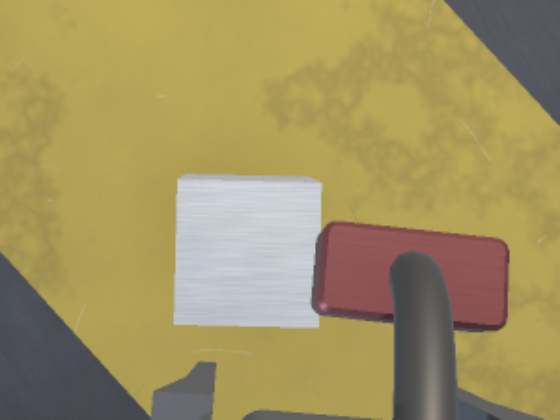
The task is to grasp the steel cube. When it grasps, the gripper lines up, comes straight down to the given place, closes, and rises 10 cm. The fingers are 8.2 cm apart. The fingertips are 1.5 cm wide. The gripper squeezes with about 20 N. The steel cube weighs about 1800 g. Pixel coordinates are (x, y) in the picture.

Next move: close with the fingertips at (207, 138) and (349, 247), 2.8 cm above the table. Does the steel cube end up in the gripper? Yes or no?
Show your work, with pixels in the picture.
Way in: clear.
The fingers overlap it by 3.3 cm from their tips.
They meet a corner or a slope.
That's too steep for friction to hold.
Answer: No
